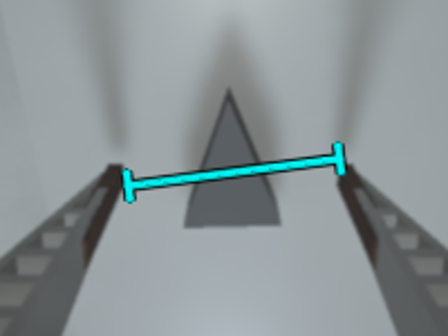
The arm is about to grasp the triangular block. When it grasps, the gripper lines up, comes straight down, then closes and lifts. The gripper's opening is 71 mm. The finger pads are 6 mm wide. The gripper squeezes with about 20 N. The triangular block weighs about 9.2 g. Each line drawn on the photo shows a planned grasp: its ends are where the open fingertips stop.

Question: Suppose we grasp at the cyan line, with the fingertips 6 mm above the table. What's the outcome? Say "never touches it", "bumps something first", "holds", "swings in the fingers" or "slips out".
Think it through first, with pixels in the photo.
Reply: Open fingertips: (128, 185) and (339, 158)
Way in: clear.
The fingers overlap it by 9 mm from their tips.
Width at the pads: 23 mm
Once gripped, the pads press on it about 20° from head-on.
Weight: about 9.2 g
Center of mass: (231, 174), 1 mm horizontally from the middle of where it's gripped
The pads can hold that.
Answer: holds
